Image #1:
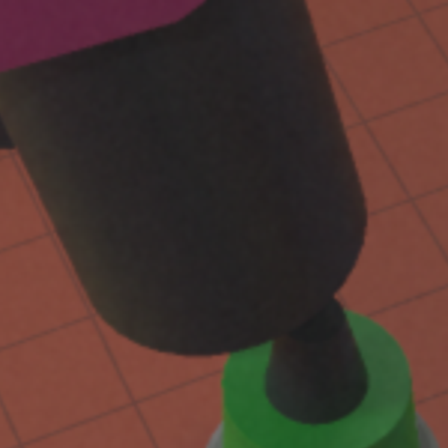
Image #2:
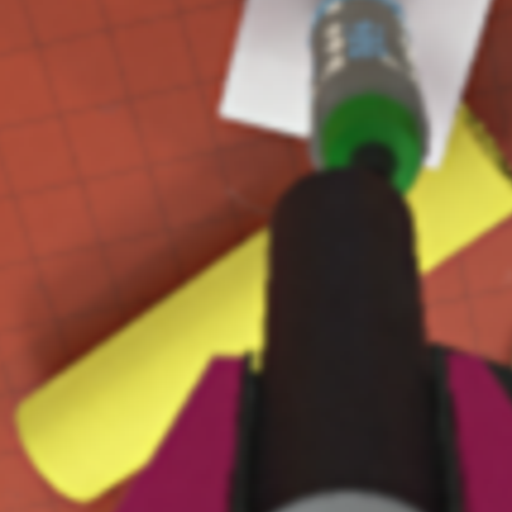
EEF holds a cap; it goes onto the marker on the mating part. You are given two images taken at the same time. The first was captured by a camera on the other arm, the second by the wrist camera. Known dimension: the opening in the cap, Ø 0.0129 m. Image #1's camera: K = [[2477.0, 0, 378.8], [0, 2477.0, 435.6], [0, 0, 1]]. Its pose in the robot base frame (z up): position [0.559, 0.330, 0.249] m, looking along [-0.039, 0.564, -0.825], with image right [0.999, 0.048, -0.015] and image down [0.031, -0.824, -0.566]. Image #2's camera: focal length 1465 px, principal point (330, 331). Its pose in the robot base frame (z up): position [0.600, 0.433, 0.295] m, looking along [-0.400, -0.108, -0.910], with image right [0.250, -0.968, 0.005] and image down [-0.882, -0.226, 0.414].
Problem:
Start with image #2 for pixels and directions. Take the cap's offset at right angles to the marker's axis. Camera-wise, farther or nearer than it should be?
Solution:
Farther
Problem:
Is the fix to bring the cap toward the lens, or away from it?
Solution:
Toward the lens, 4.0 mm.
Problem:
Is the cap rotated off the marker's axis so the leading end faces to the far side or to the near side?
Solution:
Near side
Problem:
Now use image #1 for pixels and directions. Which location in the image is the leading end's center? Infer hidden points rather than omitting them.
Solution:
(222, 236)
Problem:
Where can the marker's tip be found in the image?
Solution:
(312, 317)
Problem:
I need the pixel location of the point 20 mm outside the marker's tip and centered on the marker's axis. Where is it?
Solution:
(297, 73)
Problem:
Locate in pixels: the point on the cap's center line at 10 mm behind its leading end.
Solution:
(178, 122)
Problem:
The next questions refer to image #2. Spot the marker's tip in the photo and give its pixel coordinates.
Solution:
(374, 182)
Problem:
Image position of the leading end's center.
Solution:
(342, 230)
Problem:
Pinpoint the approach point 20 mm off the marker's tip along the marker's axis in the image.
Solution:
(380, 246)
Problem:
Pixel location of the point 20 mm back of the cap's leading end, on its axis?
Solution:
(343, 330)
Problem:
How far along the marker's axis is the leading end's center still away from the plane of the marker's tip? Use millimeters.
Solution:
3.9 mm
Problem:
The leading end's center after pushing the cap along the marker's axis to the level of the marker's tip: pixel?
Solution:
(342, 218)
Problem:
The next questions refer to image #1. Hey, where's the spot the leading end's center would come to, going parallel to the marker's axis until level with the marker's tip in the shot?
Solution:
(227, 280)
